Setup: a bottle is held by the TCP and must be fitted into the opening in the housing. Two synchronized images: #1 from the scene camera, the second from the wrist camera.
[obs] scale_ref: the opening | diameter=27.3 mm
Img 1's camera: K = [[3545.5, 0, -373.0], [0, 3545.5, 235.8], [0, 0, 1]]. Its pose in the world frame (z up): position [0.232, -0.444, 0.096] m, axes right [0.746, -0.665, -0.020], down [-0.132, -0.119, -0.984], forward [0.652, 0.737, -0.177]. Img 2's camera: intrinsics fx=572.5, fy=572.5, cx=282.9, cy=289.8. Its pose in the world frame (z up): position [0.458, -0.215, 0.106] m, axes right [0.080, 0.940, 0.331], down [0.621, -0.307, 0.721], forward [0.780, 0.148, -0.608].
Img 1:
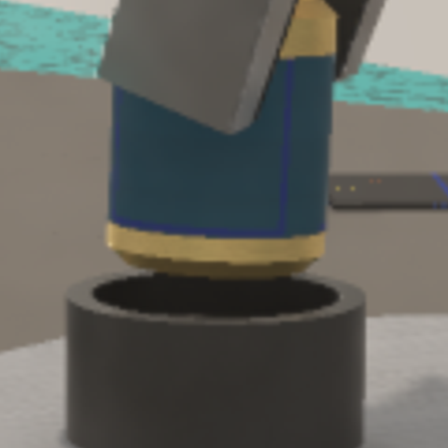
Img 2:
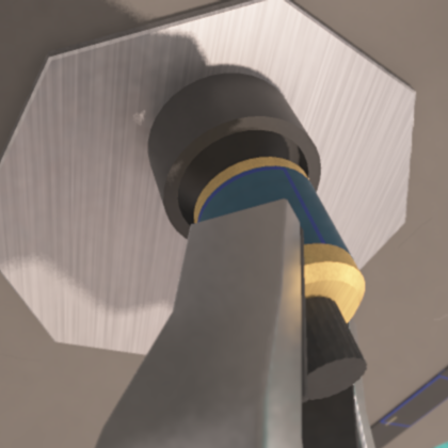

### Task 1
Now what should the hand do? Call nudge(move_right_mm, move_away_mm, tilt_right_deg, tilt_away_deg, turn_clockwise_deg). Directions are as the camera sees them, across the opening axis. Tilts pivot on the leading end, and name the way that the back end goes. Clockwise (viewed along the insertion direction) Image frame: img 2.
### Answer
nudge(-0.1, 0.0, 1, -3, 0)
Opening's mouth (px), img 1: [214, 294]
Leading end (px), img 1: [214, 264]
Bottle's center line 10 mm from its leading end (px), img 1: [218, 174]
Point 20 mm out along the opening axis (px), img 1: [216, 114]
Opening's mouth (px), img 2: [245, 189]
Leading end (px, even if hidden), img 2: [250, 199]
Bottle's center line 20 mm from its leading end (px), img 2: [284, 274]
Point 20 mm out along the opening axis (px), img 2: [277, 257]
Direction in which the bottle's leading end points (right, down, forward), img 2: [-0.34, -0.76, 0.56]
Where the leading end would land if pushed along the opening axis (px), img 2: [245, 189]
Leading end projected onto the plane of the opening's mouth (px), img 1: [213, 294]
